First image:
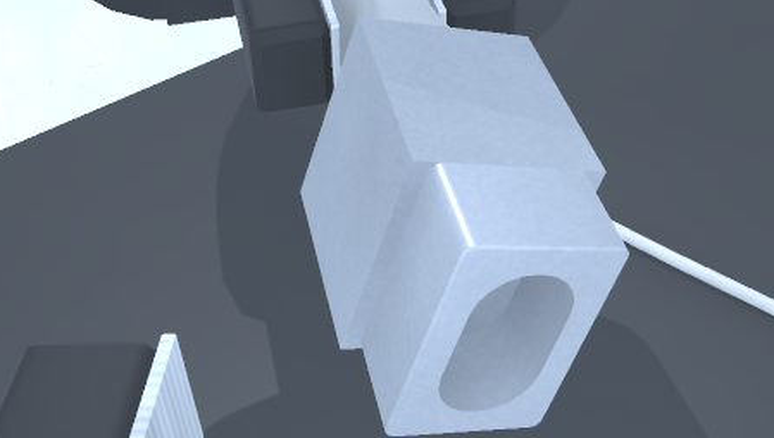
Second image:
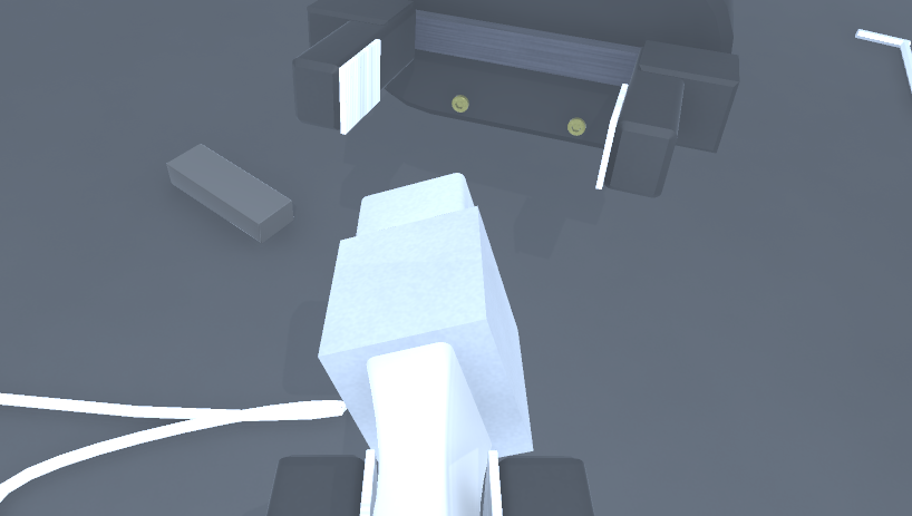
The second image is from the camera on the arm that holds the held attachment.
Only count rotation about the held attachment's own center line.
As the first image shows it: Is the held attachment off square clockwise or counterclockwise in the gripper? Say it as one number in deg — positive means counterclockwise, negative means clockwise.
-18
